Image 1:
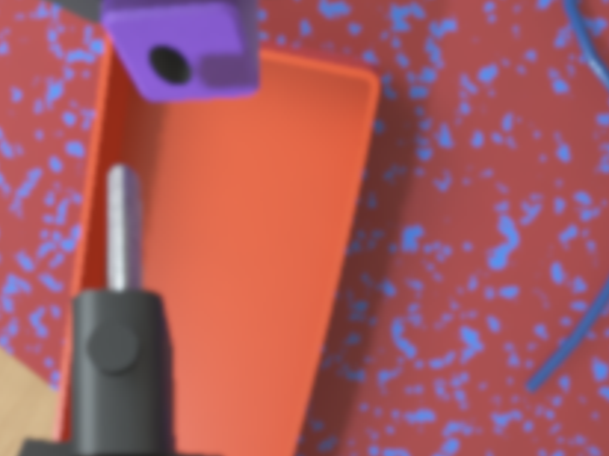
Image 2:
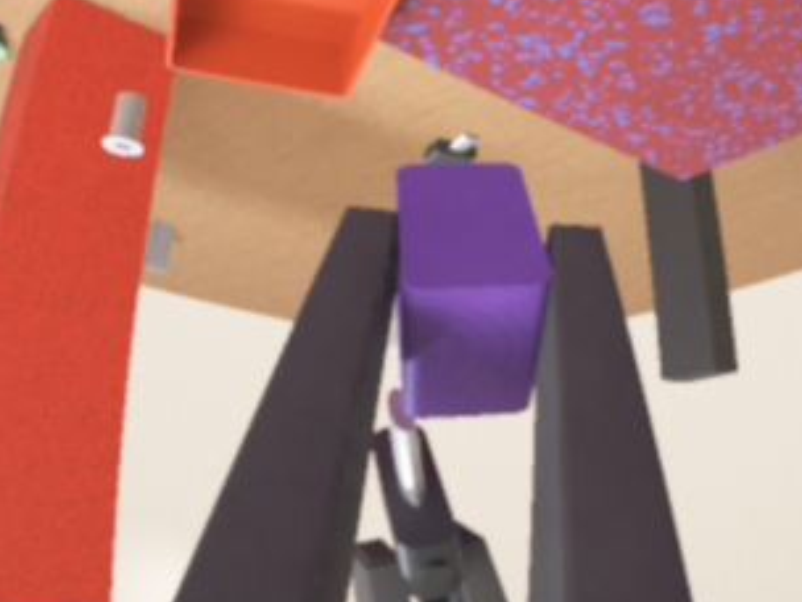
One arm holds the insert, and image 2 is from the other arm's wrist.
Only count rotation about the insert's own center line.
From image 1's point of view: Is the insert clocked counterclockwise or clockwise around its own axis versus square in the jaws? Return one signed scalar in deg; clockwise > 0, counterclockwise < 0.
-7

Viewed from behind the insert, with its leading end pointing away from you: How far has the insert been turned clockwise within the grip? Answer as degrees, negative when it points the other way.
-7
